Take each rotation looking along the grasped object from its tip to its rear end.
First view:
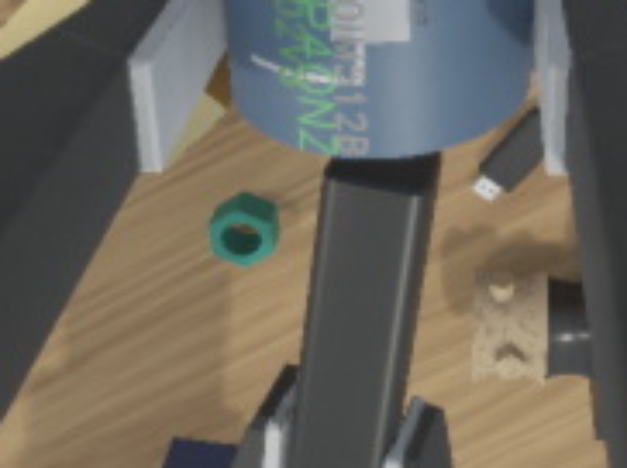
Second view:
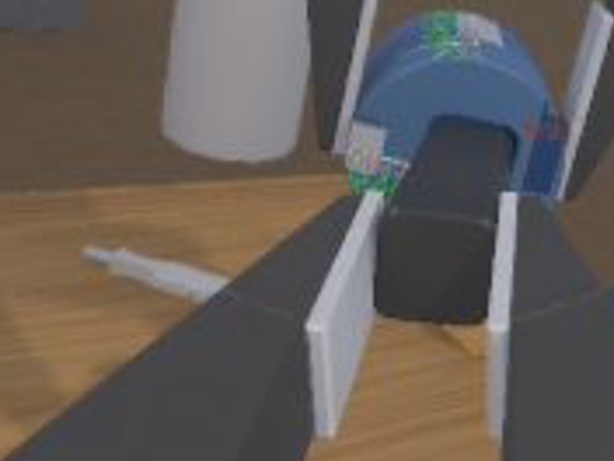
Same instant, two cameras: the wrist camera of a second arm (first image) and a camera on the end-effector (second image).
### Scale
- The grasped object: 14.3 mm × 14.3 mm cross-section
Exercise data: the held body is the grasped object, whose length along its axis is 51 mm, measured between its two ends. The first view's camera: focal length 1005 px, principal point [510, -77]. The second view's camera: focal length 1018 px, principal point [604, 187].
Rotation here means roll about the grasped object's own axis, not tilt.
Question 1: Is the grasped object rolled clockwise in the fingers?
No
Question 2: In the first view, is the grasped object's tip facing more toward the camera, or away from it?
Toward
